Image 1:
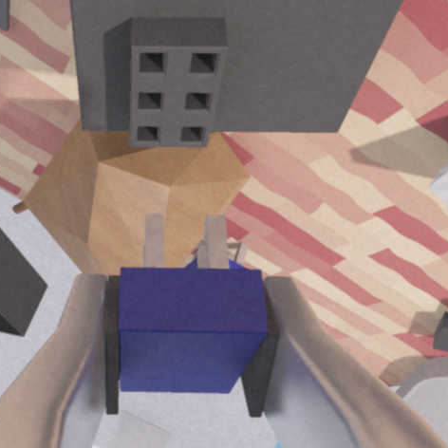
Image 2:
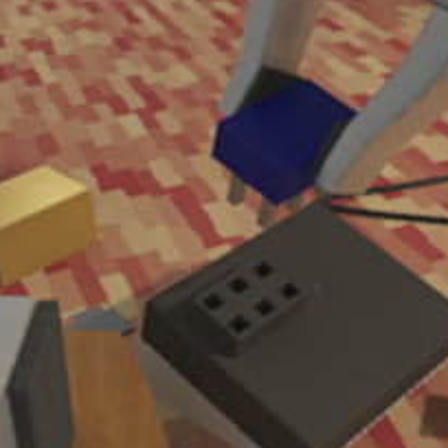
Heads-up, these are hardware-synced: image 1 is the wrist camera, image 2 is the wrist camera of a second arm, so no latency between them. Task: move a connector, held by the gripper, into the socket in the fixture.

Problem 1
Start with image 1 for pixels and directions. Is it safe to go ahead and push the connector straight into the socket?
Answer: Yes. It's lined up and straight, so guide it straight in.

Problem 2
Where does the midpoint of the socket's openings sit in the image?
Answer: (173, 103)

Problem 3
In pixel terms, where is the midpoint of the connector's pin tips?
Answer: (178, 249)

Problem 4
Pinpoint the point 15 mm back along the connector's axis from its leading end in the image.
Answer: (180, 312)

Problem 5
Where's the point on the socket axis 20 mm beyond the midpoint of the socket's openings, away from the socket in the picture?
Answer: (175, 166)

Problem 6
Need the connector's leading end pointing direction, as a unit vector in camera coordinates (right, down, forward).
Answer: [0.02, -0.89, 0.45]

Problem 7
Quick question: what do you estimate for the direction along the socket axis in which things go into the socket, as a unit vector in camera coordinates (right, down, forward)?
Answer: [0.02, -0.89, 0.45]

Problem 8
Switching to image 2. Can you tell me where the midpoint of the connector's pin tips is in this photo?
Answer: (277, 196)

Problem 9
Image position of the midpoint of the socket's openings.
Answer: (250, 294)

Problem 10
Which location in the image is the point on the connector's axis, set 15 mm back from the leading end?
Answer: (288, 156)

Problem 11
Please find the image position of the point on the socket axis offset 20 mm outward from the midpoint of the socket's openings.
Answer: (262, 251)

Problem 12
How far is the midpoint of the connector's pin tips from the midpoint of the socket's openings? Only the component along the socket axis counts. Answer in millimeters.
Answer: 43 mm

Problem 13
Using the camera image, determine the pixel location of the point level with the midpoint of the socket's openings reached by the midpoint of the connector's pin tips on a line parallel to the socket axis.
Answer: (251, 295)

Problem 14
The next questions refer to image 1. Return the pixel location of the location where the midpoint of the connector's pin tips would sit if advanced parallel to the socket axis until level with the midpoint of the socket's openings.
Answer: (174, 103)
